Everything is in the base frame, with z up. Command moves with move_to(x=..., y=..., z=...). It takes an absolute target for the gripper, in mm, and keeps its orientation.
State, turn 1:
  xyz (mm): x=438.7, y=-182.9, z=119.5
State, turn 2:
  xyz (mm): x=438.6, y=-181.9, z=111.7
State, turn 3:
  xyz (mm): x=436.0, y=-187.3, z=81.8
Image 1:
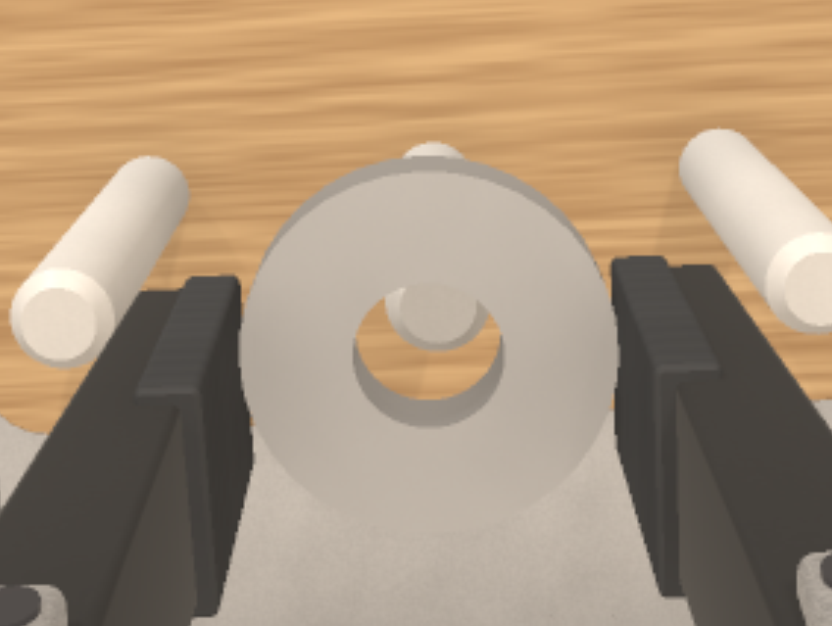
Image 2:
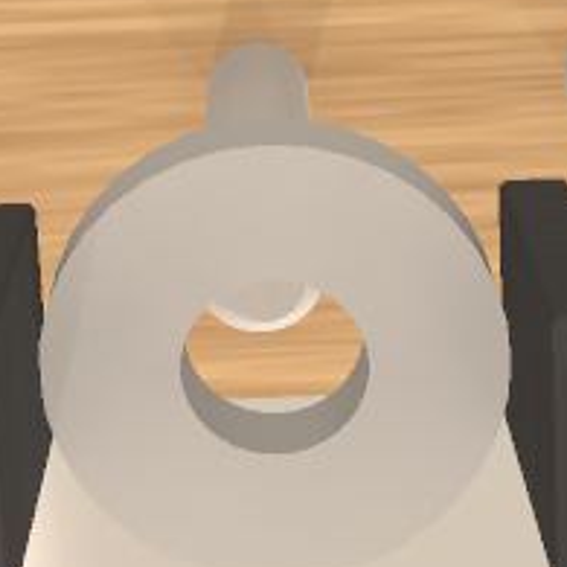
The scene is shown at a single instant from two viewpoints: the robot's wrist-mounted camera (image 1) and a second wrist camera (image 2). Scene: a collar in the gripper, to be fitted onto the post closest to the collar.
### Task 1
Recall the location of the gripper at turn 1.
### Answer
x=438.7, y=-182.9, z=119.5
